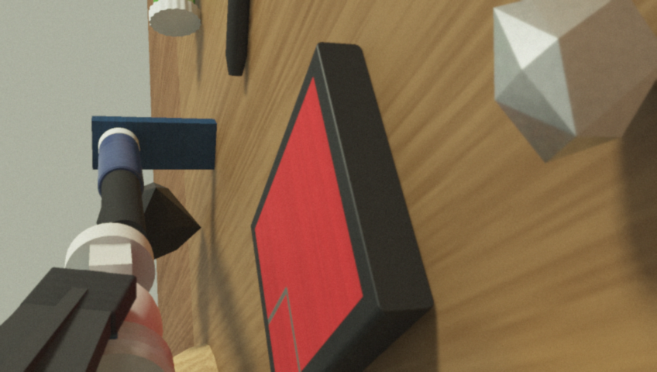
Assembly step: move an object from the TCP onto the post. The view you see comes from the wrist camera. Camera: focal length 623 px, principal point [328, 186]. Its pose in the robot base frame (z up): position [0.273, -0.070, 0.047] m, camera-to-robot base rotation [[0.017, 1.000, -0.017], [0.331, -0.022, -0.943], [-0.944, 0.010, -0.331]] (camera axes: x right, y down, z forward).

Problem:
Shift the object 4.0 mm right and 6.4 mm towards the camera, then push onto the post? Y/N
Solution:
No. That move goes the wrong way. Move the object 4.0 mm right and 6.4 mm away from the camera. Then slide it straight on.

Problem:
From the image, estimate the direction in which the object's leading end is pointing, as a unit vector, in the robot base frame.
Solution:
[-0.36, -0.93, 0.00]

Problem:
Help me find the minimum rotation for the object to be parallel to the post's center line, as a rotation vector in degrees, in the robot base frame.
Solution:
[0, 0, -2]

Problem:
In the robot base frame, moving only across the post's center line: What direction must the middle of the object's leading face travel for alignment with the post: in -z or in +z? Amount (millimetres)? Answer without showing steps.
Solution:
4.1 mm -z

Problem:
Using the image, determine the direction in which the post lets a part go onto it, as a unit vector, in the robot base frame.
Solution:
[-0.39, -0.92, 0.00]

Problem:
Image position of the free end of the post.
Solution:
[124, 239]

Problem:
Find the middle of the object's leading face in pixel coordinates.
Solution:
[110, 260]

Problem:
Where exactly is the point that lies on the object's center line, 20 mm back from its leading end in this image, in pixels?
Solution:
[111, 296]

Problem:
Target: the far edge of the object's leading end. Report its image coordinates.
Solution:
[111, 296]

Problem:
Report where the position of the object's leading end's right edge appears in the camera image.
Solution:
[153, 257]

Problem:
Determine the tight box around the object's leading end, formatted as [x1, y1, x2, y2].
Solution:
[65, 222, 152, 296]

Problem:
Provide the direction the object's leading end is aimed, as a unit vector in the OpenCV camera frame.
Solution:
[-0.32, -0.34, 0.88]

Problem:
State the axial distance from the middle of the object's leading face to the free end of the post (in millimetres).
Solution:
24.9

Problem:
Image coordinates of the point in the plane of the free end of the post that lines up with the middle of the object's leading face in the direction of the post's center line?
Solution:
[110, 222]
